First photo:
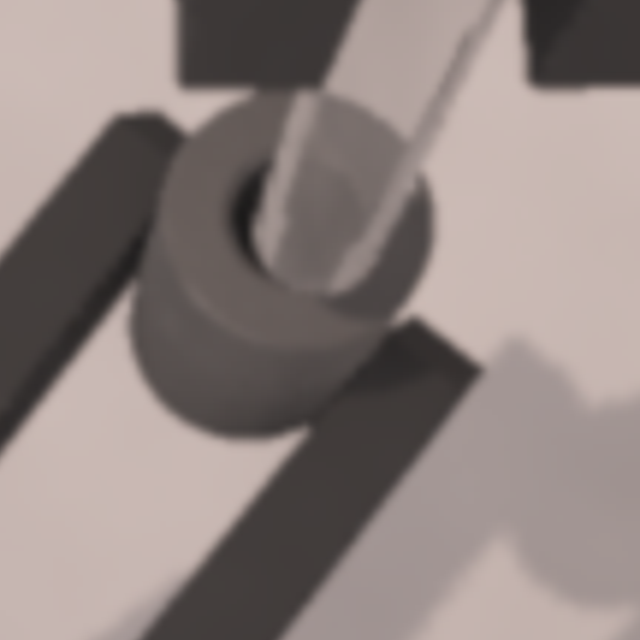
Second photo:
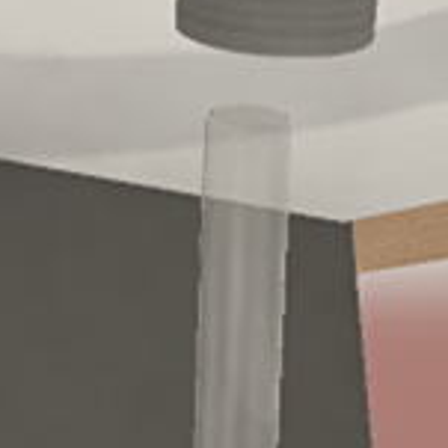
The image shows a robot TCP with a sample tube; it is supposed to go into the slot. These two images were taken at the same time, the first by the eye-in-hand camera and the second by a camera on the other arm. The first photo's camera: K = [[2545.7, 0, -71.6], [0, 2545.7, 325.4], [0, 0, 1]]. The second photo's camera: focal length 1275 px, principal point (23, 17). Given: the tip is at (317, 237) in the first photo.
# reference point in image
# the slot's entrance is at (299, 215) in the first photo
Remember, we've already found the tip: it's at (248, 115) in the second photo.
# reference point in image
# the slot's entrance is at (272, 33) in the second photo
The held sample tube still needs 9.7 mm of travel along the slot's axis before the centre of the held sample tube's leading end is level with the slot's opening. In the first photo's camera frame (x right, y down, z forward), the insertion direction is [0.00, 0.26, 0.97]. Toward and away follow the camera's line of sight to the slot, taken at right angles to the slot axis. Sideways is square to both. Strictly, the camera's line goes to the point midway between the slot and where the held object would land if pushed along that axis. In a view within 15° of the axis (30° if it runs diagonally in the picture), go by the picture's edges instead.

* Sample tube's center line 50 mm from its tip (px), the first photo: (405, 21)
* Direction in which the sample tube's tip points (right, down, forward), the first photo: [0.03, 0.26, 0.97]
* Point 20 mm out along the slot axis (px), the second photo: (262, 181)
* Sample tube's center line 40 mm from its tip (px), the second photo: (236, 405)
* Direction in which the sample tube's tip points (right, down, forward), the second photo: [0.00, -0.98, -0.21]
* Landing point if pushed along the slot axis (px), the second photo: (253, 40)
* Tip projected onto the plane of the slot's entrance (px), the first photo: (300, 268)
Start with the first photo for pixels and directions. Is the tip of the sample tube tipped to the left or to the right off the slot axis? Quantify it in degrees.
Right, 2°
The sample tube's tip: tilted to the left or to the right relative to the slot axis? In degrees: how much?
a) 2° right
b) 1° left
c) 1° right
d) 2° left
a
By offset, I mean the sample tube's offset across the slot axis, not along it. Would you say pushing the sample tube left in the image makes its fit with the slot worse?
No
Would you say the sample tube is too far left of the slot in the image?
No
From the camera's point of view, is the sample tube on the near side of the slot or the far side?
The near side.
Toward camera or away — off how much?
4.5 mm toward the camera.
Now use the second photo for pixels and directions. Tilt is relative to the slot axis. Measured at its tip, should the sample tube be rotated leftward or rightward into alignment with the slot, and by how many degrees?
Rightward, 2°
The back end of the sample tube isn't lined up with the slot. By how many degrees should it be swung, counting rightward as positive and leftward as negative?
-2°
